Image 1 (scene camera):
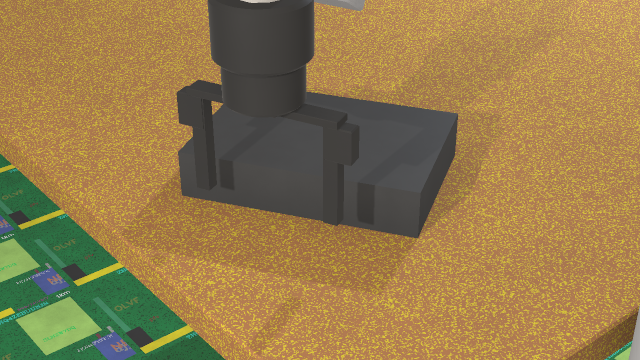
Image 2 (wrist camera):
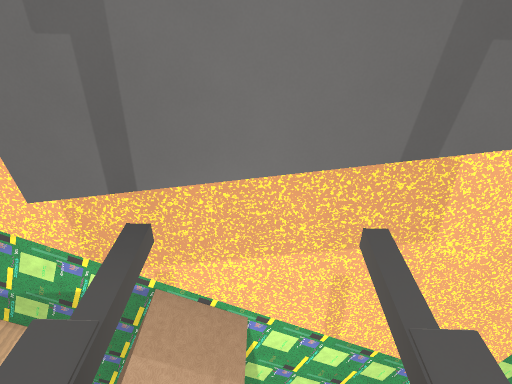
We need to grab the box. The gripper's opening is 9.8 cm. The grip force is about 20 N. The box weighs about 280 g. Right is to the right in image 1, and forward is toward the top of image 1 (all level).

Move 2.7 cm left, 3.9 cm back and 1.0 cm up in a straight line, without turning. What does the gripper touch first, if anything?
Nothing
